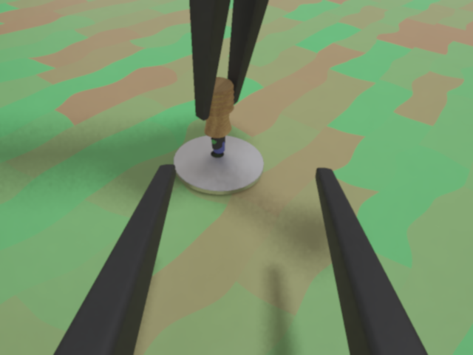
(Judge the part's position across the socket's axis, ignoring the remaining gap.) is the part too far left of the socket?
no
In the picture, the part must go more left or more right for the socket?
More left
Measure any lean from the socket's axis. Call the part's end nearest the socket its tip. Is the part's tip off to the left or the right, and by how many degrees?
The right, 4°
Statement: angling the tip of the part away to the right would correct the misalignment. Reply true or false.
false
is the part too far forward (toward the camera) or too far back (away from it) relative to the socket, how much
too far back, 2.4 mm
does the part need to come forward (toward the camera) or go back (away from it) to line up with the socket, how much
forward, 2.4 mm
